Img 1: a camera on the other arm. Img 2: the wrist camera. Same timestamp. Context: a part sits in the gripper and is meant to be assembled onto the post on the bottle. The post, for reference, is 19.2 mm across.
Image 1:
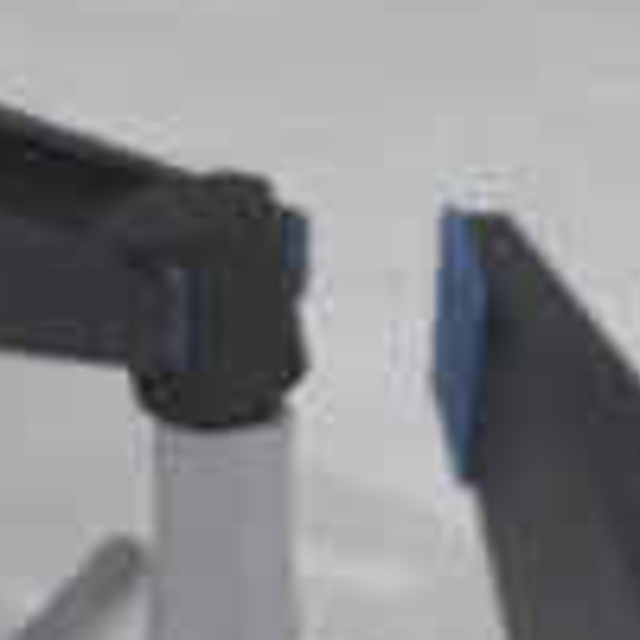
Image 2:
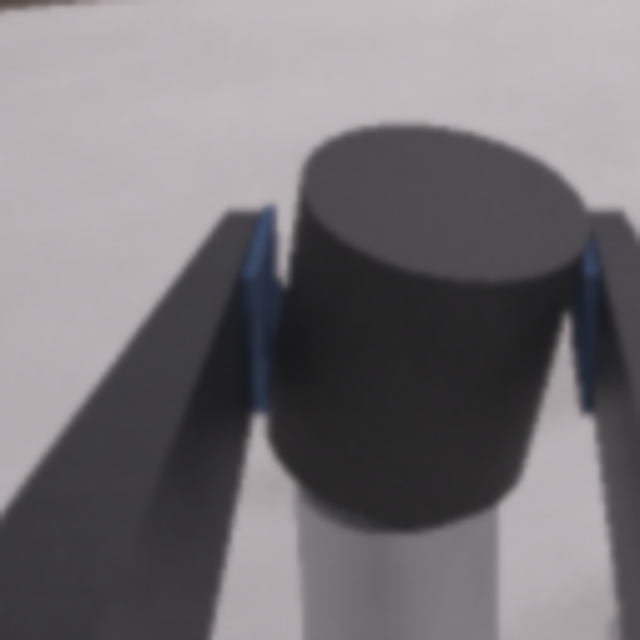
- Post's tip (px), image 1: (223, 407)
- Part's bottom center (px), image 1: (222, 381)
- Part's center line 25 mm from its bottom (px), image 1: (183, 212)
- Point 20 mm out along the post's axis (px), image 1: (223, 267)
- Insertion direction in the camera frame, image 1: [0.01, 0.94, 0.34]
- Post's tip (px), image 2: (396, 470)
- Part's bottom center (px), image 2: (395, 436)
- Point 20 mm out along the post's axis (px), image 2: (391, 277)
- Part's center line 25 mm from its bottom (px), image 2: (445, 205)
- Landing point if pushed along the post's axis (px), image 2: (396, 471)
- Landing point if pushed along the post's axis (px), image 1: (222, 407)
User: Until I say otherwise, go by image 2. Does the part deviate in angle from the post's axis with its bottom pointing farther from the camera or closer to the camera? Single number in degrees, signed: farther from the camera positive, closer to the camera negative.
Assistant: +7.2
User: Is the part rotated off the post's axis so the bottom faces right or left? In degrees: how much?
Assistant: Left, 10.6 degrees
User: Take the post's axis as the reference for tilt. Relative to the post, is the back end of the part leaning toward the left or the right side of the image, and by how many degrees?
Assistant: Toward the right side, 10.6 degrees
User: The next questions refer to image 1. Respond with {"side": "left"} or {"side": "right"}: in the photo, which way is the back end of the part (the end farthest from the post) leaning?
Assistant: {"side": "left"}
